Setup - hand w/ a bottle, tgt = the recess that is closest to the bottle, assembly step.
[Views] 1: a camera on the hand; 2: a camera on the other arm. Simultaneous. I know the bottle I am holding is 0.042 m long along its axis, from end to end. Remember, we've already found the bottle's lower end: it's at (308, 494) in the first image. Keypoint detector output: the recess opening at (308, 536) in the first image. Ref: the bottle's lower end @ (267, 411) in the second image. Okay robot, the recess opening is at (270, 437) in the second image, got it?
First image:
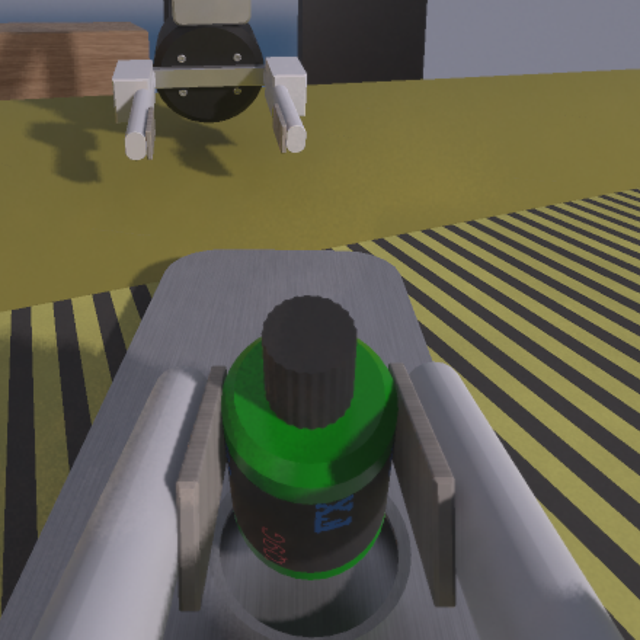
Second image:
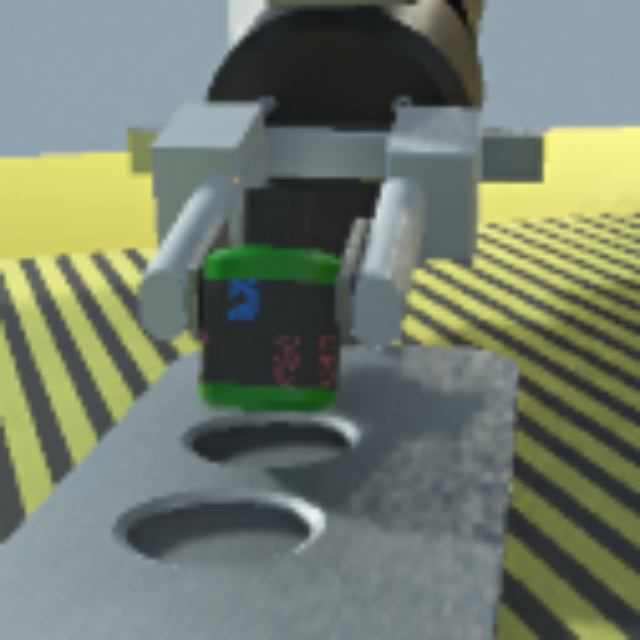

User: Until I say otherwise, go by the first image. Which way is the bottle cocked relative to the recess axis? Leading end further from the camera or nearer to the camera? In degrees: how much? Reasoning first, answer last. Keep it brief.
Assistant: If it were straight, the bottle would be seen about 45° from end-on
It's seen about 27° from end-on
Its rear end leans 45 - 27 = 18° nearer to the camera, so its leading end points further from the camera
Answer: further, 18°
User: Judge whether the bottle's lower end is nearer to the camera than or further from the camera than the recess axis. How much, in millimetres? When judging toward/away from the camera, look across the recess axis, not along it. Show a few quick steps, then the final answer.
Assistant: The first image: leading end at (308, 494), recess at (308, 536)
The second image: leading end at (267, 411), recess at (270, 437)
Let g be the gap along the axis, d the offset away from the first image's camera, and s the offset to the right in the first image
s ≈ -0.1 mm
In the first image it looks 5.8 mm out along the axis: 0.67 g + 0.74 d = 5.8
In the second image it looks 5.0 mm out along the axis: 0.95 g - 0.31 d + 0.07 s = 5.0
Solving: g = 6.0 mm, d = 2.4 mm
Answer: further, 2.4 mm
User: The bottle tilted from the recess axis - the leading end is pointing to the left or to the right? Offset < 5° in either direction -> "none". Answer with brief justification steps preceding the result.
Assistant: Leading end at (308, 494)
30 mm back along its center line: (309, 385)
If it were straight, that would be at (311, 339)
The difference has a component of 1.5 px to the left
At about 6.45 px/mm, that's 1.5 / 6.45 = 0.2 mm
Its rear end leans asin(0.2 / 30) = 0° that way
Answer: none
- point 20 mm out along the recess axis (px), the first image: (310, 435)
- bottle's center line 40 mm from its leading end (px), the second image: (277, 201)
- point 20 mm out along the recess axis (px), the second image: (267, 336)
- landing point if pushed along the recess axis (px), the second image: (268, 441)
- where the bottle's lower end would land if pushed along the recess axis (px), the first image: (308, 523)
